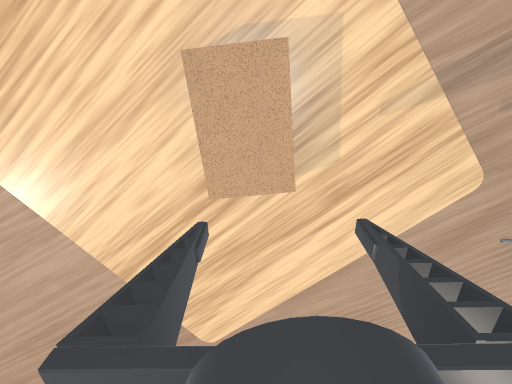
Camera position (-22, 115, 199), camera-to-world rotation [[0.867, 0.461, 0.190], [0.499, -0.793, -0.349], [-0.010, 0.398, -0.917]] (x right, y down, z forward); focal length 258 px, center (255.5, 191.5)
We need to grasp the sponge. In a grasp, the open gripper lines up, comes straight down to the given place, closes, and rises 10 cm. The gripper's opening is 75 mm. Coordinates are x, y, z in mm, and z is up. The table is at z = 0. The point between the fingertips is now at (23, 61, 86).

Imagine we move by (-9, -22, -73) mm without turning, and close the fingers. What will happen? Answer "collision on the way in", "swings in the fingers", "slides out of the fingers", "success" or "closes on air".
slides out of the fingers

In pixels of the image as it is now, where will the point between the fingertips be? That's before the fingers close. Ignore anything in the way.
(249, 194)

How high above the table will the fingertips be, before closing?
12 mm
